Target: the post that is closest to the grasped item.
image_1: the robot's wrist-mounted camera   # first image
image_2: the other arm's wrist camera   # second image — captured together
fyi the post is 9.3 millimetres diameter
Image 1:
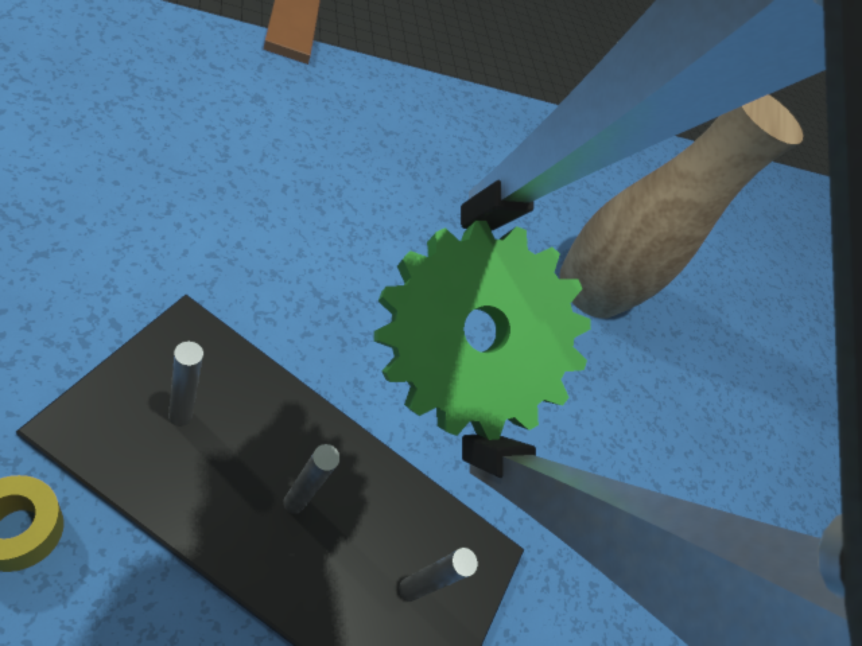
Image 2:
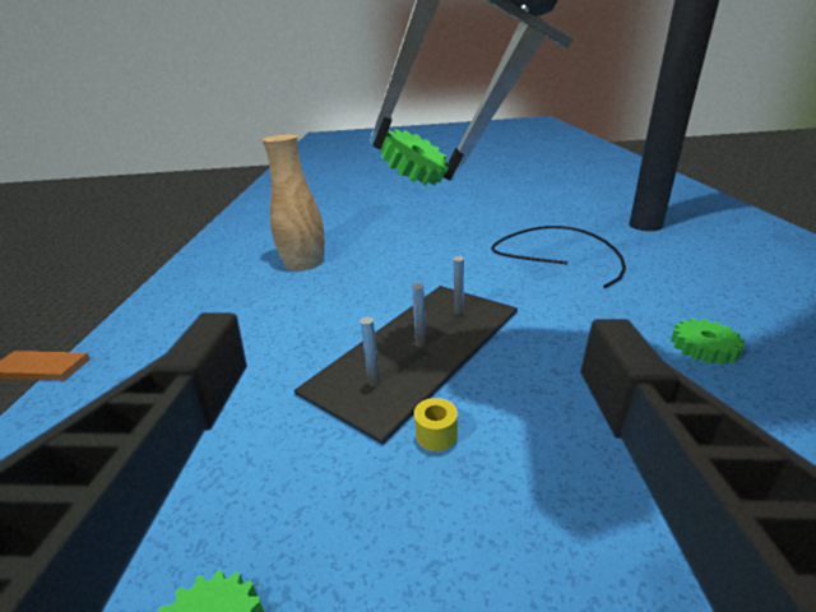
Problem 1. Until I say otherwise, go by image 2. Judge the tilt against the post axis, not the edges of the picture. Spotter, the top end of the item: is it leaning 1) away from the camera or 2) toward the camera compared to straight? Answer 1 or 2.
2
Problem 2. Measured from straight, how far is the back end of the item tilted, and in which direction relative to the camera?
14.7°, toward the camera
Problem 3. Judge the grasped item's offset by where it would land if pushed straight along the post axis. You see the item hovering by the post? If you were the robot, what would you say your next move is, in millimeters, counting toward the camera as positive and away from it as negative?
+14 mm
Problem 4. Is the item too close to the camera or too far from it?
Too far
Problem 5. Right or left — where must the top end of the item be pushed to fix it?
It must be pushed to the left.
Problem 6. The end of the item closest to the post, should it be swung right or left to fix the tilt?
It should be swung right.
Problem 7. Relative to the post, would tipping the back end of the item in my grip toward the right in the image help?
No
